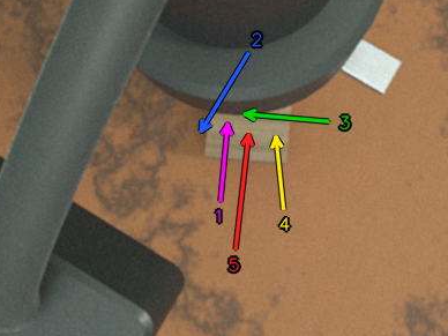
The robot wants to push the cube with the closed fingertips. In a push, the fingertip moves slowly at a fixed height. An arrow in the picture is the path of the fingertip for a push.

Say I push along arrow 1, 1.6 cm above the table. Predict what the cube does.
It slides, and turns clockwise by about 40° (seen from above).

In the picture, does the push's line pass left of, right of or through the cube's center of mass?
Left of it

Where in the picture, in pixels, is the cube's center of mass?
(250, 123)

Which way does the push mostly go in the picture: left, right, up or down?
up
